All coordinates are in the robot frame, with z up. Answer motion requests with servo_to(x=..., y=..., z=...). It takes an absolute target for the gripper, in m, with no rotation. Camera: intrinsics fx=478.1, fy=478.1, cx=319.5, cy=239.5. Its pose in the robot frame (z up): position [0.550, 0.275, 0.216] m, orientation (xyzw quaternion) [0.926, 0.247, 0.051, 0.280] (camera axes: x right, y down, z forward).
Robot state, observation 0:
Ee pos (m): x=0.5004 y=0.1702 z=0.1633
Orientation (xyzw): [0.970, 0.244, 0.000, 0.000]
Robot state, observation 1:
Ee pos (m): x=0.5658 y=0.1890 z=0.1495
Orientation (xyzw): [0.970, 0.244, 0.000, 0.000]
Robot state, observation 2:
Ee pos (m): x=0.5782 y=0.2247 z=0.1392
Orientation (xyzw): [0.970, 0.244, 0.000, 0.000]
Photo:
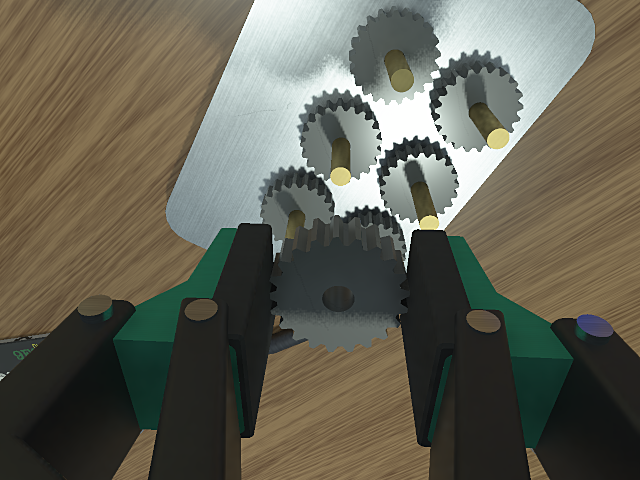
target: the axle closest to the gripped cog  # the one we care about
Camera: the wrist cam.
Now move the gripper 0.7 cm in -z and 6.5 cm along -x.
servo_to(x=0.5132, y=0.2247, z=0.1322)
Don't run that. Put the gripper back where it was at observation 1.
servo_to(x=0.5658, y=0.1890, z=0.1495)
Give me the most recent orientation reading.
[0.970, 0.244, 0.000, 0.000]
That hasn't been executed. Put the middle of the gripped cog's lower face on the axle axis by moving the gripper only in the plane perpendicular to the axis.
servo_to(x=0.5785, y=0.2242, z=0.1392)
